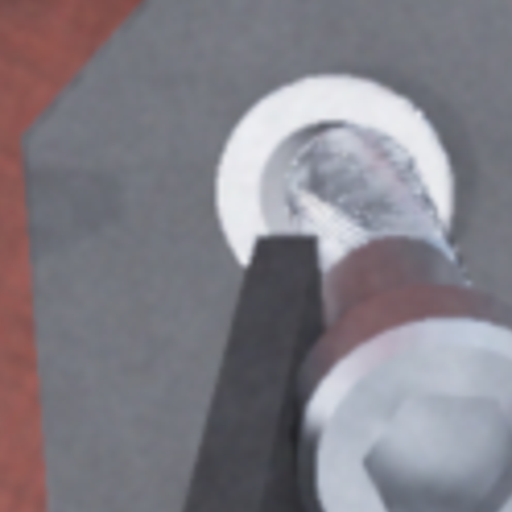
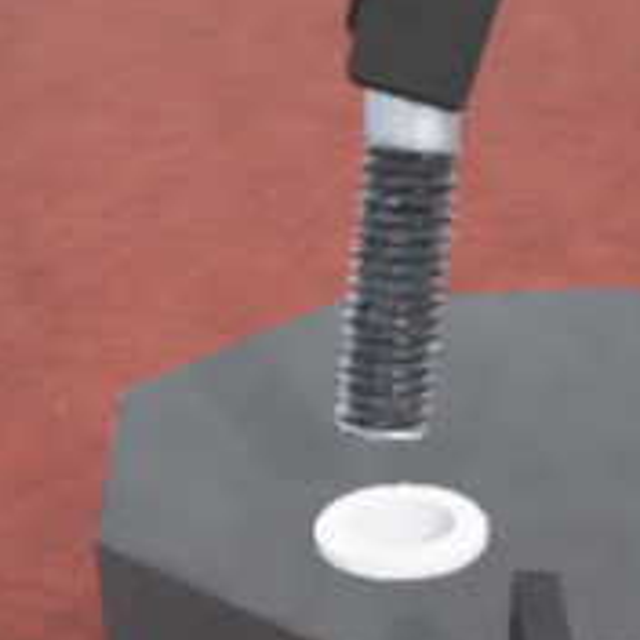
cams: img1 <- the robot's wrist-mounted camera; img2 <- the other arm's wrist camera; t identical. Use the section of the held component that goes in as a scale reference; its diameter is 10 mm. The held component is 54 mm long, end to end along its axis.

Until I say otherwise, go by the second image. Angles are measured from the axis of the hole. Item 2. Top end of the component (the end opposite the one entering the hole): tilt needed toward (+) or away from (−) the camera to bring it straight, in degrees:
11°

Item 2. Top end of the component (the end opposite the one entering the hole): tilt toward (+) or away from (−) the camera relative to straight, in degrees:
-11°

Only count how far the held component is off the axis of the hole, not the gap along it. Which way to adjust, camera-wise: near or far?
Near.

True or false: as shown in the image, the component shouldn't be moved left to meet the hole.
True

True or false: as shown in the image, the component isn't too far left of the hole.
False

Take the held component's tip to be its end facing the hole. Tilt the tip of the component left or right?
Right

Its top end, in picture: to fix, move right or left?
left
